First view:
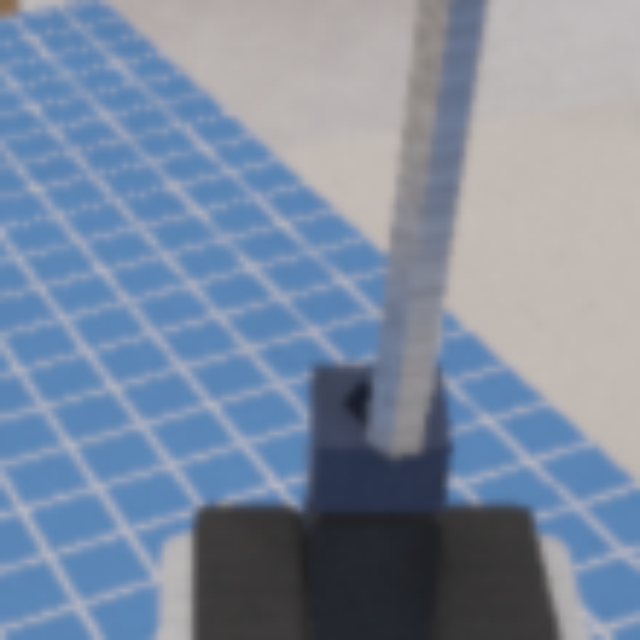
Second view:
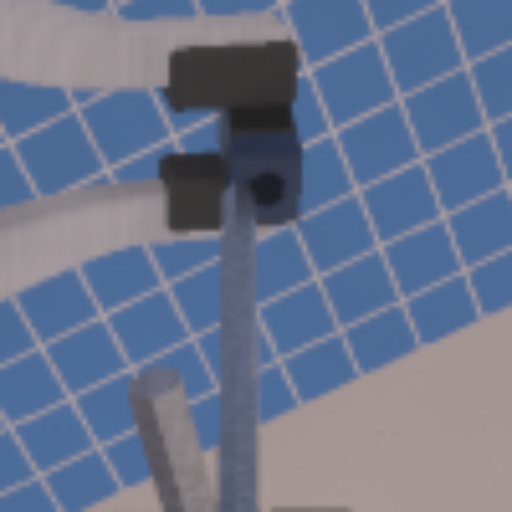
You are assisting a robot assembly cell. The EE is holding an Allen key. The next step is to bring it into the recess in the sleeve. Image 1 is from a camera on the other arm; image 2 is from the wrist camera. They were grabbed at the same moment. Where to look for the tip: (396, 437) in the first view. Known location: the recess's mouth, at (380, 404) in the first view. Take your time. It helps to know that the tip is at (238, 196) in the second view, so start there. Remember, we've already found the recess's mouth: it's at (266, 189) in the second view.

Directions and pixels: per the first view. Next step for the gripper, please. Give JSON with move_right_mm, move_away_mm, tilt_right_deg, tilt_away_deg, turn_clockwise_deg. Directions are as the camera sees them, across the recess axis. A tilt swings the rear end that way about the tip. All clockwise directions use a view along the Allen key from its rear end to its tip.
{"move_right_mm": -1.1, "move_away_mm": 3.0, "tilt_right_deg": -1, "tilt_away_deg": 4, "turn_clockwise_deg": 15}

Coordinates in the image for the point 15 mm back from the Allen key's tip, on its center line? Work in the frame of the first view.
(421, 246)

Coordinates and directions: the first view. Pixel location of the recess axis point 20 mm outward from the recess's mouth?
(404, 124)

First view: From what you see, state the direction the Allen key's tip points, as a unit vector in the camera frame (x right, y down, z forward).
[0.00, 0.68, 0.74]

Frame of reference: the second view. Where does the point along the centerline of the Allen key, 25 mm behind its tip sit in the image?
(238, 317)

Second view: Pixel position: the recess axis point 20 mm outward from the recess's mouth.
(285, 280)

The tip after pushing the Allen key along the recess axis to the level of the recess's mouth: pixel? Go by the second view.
(237, 195)

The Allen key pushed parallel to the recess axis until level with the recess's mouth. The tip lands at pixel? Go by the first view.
(395, 440)
